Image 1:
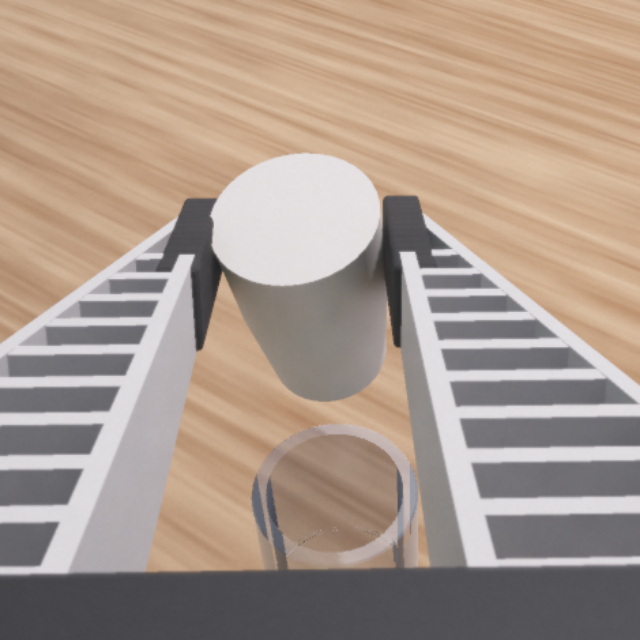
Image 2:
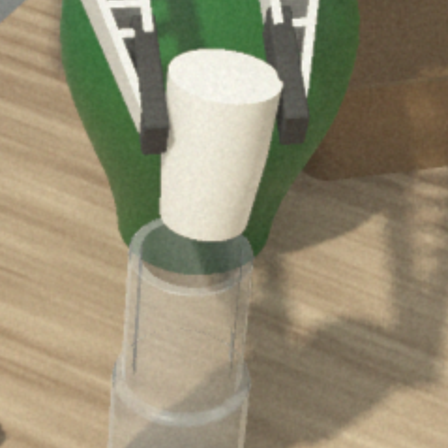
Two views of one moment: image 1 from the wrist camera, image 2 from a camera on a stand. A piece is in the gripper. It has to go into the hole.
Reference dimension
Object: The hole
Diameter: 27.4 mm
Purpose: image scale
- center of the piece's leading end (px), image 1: (329, 352)
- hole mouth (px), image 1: (334, 490)
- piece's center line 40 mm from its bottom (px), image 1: (294, 218)
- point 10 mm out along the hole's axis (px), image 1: (331, 460)
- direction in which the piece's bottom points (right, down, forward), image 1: [0.13, 0.63, 0.77]
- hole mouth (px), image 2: (191, 253)
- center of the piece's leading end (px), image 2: (203, 217)
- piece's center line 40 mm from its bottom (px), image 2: (225, 77)
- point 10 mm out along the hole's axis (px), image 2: (193, 223)
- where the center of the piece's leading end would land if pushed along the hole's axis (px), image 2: (197, 291)
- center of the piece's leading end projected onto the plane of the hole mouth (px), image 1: (335, 429)

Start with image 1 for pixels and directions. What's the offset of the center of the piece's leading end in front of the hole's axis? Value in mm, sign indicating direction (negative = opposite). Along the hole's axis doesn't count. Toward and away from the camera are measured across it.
-14.9

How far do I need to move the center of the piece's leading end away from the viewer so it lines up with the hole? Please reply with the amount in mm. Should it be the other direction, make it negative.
-14.9

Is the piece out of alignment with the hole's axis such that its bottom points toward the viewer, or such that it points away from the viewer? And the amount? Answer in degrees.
away, 7 degrees

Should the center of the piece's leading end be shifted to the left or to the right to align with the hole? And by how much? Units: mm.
left, 1.4 mm

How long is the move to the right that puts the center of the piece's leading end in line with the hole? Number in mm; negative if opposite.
-1.4

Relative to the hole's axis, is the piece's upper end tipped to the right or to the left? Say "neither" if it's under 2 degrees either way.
left

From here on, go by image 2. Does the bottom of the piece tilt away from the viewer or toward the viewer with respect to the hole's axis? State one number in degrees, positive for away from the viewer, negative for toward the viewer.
-8

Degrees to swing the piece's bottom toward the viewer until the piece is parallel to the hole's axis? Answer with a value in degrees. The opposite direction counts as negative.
-8
